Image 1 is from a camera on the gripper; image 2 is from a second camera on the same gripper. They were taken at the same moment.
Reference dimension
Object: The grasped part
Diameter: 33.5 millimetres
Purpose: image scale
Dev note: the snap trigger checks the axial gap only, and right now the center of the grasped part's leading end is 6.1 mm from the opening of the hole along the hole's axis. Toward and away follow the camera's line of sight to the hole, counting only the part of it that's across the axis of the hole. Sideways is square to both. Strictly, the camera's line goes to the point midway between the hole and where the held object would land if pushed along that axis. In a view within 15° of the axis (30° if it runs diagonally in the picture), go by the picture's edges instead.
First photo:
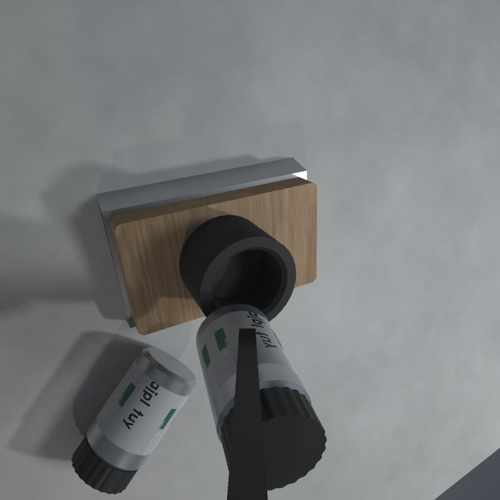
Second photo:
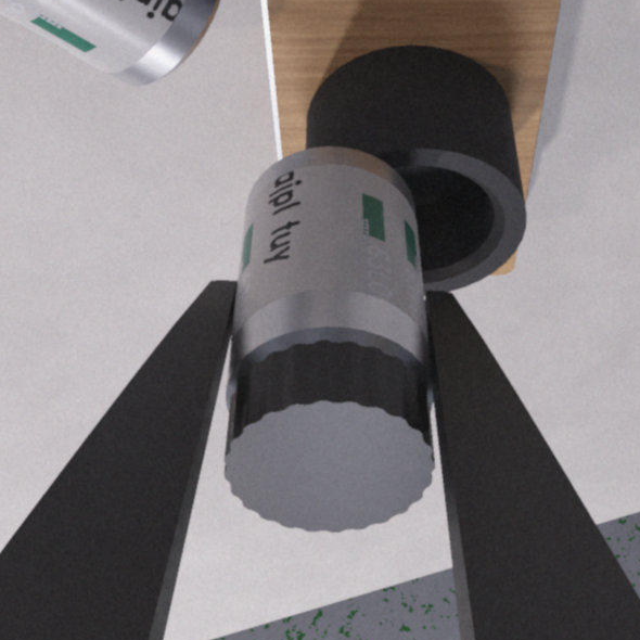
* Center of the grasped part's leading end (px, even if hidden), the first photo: (232, 334)
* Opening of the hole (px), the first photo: (250, 286)
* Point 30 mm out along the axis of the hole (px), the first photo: (283, 320)
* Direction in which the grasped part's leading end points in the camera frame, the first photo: [-0.25, -0.40, 0.88]
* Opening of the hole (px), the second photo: (414, 229)
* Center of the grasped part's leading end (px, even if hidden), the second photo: (330, 210)
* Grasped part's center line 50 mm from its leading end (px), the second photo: (330, 400)
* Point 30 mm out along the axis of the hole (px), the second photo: (421, 345)
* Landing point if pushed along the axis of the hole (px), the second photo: (331, 188)
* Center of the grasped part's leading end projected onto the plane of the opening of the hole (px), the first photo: (227, 326)

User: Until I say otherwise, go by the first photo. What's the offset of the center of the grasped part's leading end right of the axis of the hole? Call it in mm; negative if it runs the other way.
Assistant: -20

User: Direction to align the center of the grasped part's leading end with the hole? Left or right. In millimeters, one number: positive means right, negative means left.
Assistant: +20

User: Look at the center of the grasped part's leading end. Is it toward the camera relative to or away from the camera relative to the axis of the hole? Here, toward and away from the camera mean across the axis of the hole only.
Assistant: Away

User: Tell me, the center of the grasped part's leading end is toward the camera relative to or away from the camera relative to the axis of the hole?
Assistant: Away

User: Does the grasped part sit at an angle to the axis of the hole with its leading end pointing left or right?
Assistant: Right
